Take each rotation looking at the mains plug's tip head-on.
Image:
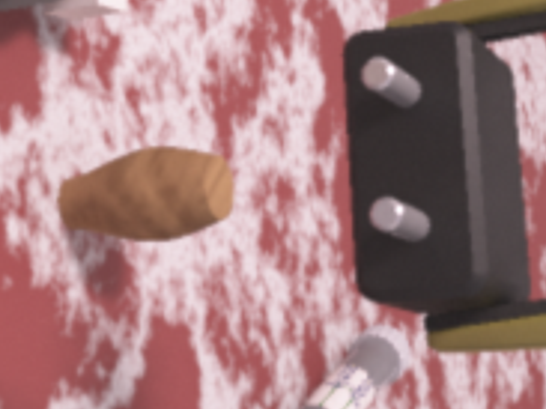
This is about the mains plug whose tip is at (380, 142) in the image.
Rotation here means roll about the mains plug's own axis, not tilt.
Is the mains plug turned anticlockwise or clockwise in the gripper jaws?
Clockwise
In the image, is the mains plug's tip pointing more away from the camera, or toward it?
Toward
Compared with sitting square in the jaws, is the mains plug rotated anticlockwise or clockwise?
Clockwise
